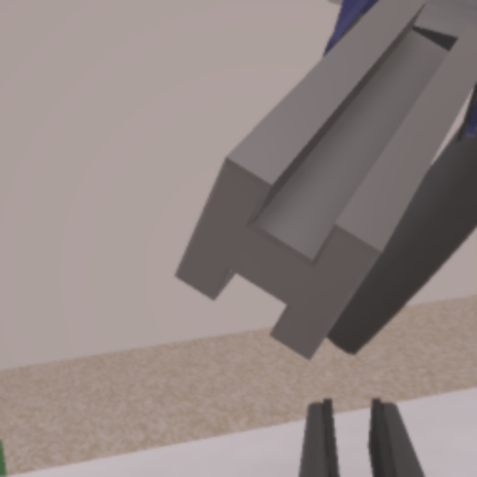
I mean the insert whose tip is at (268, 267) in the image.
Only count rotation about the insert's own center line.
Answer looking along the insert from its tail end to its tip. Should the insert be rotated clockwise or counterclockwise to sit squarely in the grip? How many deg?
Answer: 14 degrees clockwise
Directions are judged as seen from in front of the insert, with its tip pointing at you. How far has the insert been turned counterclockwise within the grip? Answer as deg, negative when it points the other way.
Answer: -14
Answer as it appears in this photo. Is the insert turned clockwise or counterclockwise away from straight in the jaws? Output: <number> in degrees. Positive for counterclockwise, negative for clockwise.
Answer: -14
